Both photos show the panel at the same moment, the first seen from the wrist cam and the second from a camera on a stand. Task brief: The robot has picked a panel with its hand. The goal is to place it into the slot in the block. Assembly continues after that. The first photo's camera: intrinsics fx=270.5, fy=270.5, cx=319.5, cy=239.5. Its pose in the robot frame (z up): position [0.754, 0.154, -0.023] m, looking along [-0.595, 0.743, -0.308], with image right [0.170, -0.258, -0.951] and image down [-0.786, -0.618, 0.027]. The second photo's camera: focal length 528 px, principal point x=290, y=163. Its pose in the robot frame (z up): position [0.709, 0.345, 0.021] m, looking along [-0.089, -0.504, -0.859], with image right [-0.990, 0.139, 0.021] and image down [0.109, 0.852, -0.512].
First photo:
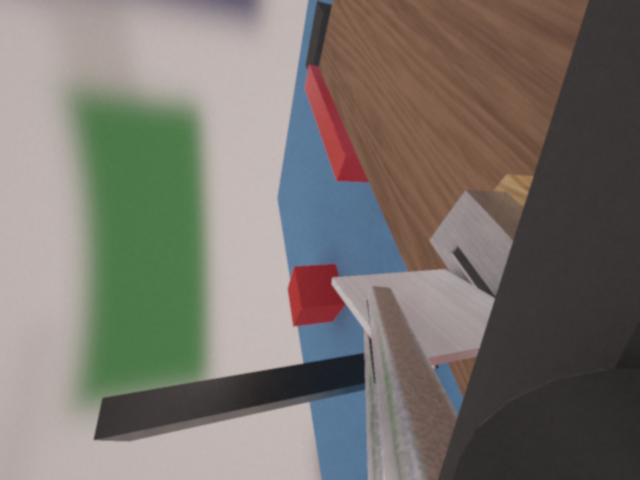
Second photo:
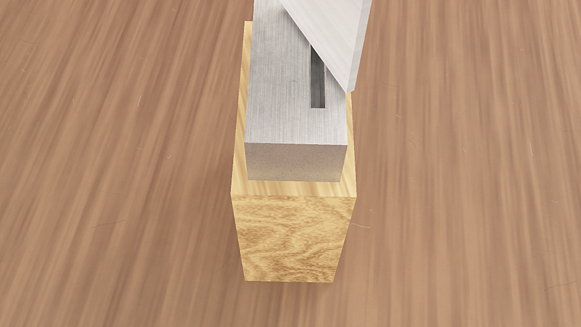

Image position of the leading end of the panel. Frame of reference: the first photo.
x=487, y=298
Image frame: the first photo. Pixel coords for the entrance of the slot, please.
x=487, y=296
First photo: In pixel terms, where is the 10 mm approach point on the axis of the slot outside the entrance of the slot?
x=470, y=298
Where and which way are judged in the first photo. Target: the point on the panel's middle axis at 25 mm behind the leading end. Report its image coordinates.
x=440, y=303
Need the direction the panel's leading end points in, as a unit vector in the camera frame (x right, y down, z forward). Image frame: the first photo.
[0.95, -0.03, 0.31]
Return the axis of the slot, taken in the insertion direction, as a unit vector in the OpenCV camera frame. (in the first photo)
[0.95, -0.03, 0.31]
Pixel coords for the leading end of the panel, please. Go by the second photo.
x=314, y=43
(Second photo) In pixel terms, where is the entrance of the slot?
x=317, y=49
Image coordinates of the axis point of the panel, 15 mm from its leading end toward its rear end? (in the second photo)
x=317, y=13
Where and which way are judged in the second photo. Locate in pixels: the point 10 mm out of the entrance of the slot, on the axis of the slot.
x=319, y=30
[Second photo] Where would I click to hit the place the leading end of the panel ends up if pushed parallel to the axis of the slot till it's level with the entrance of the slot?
x=314, y=47
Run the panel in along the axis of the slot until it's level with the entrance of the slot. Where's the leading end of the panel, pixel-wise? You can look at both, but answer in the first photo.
x=491, y=297
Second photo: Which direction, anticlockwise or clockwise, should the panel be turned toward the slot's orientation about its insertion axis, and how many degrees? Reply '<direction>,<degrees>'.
clockwise,28.3
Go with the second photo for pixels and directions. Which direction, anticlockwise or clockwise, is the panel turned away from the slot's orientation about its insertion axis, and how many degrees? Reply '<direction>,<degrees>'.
anticlockwise,28.3
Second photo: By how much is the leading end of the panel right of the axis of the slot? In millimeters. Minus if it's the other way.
-1
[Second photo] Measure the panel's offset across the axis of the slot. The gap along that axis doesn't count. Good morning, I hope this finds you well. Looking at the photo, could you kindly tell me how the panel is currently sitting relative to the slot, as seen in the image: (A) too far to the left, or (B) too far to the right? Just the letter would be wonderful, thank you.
A
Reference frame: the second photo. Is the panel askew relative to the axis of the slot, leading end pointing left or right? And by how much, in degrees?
0.0°
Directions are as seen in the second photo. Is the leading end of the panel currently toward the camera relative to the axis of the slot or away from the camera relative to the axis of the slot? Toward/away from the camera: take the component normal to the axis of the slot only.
Away
